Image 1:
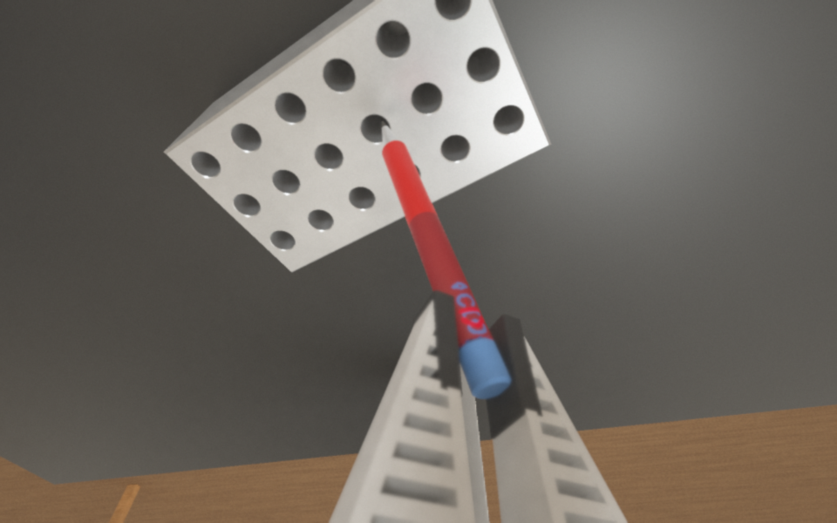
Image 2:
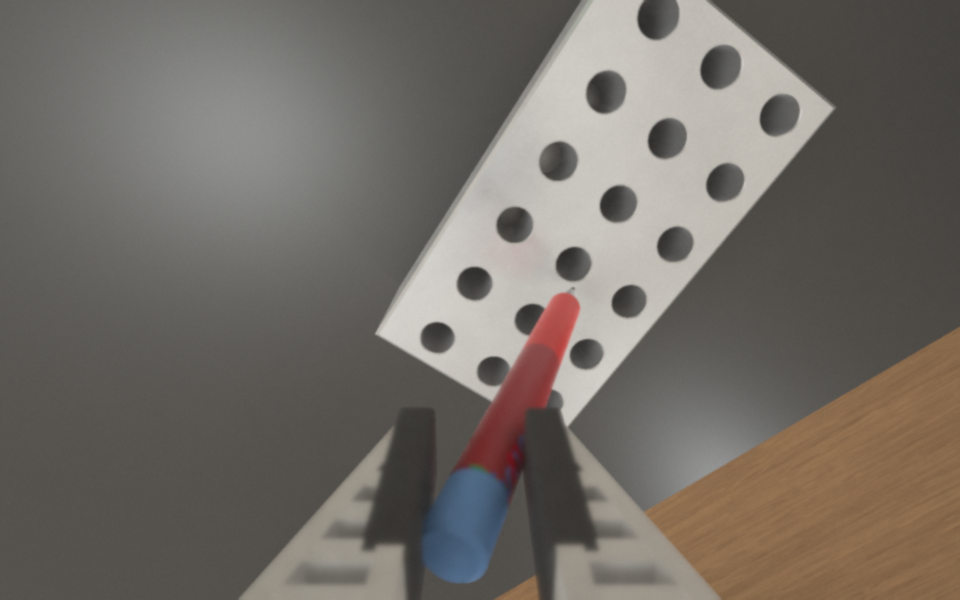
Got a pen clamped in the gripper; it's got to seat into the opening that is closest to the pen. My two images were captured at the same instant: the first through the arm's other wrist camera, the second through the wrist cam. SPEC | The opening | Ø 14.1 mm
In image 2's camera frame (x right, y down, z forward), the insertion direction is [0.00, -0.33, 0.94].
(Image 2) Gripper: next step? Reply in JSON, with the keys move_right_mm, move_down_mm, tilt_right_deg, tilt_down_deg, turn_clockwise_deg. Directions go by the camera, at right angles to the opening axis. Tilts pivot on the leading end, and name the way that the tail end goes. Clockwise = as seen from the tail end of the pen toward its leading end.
{"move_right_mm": 1.0, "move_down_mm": -7.5, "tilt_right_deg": 18, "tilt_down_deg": 1, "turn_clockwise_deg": 0}

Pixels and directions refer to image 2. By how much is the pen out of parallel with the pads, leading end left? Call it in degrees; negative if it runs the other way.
-18
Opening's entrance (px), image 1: (375, 129)
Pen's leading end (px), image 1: (382, 122)
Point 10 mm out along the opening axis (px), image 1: (373, 138)
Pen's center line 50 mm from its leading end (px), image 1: (410, 190)
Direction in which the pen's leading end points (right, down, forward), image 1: [-0.27, -0.73, 0.63]
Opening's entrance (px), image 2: (573, 264)
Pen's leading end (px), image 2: (573, 288)
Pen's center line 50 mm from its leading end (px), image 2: (550, 336)
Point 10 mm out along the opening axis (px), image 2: (578, 271)
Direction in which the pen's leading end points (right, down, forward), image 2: [0.31, -0.30, 0.90]
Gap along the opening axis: 0.007 m
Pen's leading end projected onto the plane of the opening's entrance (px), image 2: (570, 283)
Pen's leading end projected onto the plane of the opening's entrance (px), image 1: (383, 116)
